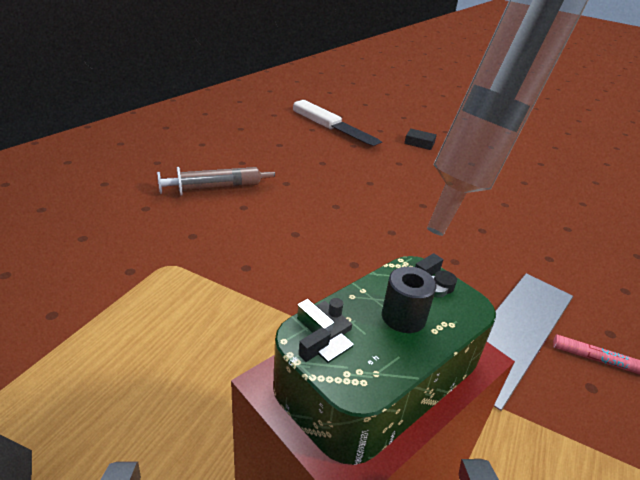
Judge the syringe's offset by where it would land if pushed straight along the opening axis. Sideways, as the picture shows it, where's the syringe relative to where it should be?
Too far right
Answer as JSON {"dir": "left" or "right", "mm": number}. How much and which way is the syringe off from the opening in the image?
{"dir": "right", "mm": 2.2}
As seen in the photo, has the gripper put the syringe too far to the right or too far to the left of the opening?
It has put it too far to the right.
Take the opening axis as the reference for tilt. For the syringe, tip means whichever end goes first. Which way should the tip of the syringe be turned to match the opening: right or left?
Right
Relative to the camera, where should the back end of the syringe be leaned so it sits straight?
Toward the camera
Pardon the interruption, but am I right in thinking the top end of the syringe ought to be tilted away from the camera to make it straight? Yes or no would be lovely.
No
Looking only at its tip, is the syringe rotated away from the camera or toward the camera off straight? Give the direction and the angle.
Toward the camera, 19°
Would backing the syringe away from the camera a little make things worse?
Yes
